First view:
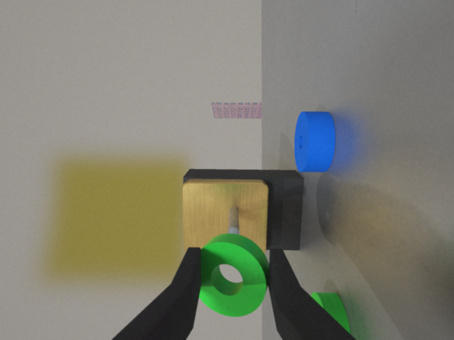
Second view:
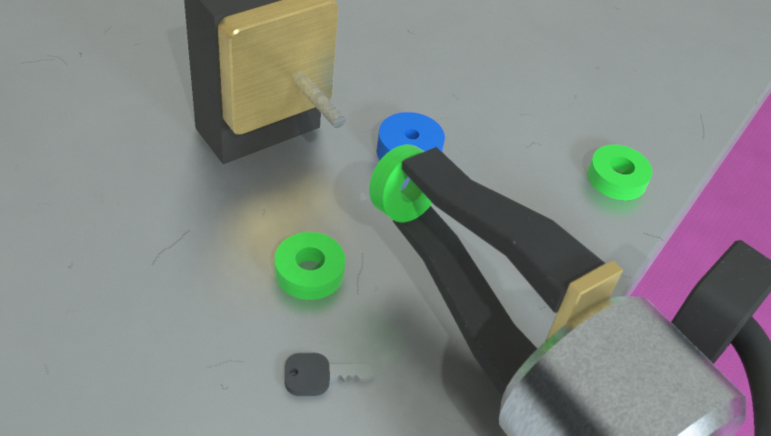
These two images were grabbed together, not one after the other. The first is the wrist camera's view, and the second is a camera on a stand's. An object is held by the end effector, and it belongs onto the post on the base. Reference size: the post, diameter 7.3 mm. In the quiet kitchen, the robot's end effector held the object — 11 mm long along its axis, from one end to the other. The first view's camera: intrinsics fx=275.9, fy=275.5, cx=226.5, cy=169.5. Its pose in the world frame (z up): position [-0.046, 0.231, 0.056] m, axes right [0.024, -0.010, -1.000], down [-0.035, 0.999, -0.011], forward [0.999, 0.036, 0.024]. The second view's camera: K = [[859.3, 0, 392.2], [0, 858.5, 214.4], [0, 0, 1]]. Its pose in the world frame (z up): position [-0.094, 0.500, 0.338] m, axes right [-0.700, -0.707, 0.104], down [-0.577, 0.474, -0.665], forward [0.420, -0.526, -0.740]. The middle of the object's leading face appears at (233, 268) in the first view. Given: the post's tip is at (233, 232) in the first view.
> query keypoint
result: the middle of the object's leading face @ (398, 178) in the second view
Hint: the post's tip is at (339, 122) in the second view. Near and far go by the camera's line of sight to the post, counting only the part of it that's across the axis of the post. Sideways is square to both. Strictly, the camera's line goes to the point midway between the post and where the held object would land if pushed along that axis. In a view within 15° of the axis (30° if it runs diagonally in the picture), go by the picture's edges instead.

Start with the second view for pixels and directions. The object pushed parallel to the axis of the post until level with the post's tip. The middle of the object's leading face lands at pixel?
(344, 120)
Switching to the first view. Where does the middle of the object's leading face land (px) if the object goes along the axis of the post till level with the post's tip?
(233, 228)
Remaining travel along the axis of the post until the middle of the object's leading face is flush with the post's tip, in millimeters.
45.7 mm
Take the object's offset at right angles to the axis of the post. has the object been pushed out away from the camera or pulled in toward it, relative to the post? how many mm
pulled in toward the camera, 3.1 mm
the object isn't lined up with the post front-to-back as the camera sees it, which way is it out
forward, toward the camera
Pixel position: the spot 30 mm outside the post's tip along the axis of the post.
(233, 257)
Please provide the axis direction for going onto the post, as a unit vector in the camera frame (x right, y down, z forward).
[0.03, -0.20, 0.98]
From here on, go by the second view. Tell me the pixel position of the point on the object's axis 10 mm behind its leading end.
(412, 187)
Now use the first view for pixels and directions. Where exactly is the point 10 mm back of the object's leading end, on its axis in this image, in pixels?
(227, 279)
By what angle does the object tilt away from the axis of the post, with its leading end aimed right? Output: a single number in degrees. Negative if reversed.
16.7
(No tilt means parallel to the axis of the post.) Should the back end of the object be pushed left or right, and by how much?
Right, 16.7°
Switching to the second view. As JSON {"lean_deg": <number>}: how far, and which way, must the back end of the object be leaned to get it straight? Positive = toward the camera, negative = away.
{"lean_deg": -12.7}
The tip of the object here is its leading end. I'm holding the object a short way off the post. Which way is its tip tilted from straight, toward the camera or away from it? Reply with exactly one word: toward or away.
away
